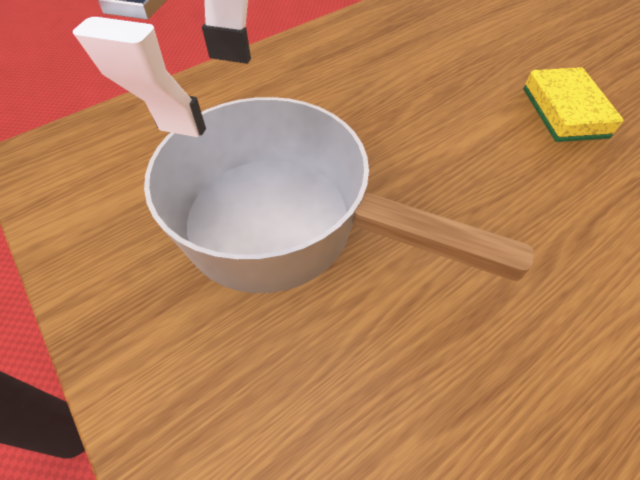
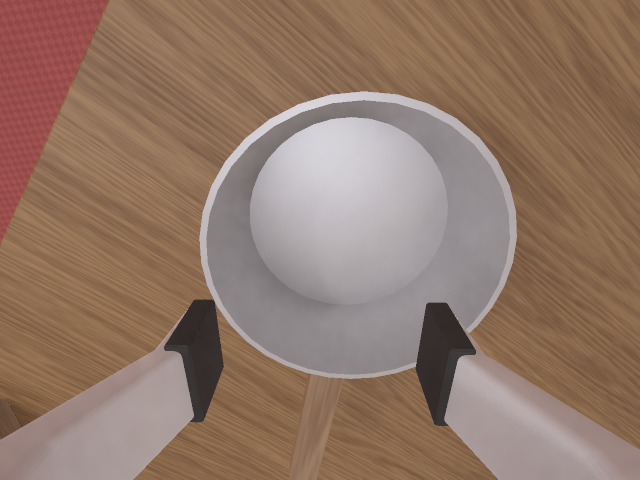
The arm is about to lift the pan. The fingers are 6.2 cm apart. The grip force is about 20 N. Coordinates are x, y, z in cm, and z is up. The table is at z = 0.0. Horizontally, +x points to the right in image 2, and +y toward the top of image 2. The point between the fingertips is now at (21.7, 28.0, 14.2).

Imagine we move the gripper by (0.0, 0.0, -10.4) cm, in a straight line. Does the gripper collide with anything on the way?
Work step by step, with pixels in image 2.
Path of the gripper's tip: (319, 336) to (321, 220)
Height above the table: 14.2 cm to 3.8 cm
Nothing is in the way.
Answer: No.

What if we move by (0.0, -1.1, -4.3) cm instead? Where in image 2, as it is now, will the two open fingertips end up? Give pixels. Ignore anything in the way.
(251, 290) and (390, 292)

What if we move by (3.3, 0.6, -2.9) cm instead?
(324, 273) and (486, 276)

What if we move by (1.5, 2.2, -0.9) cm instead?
(266, 258) and (468, 261)

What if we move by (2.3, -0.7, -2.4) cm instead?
(300, 307) and (461, 309)

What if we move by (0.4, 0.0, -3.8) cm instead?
(256, 273) and (404, 275)

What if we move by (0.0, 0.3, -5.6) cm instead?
(254, 249) and (387, 251)
